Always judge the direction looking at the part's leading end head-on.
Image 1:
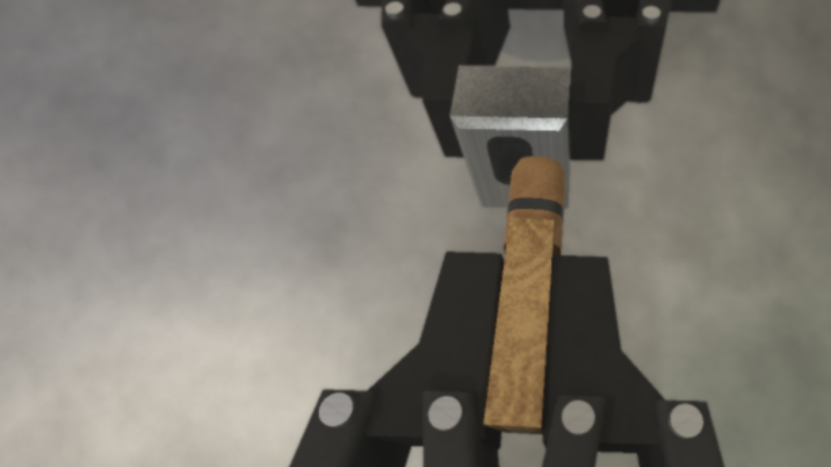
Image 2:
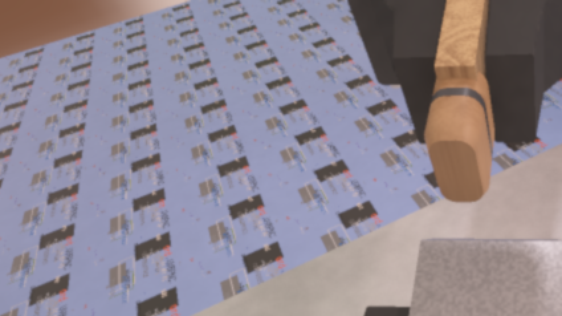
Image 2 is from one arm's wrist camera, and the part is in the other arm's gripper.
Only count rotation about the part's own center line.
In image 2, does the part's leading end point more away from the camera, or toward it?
toward
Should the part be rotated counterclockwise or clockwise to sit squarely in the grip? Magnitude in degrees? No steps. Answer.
clockwise, 1.3°
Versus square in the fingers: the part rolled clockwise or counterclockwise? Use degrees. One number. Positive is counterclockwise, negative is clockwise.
+1.3
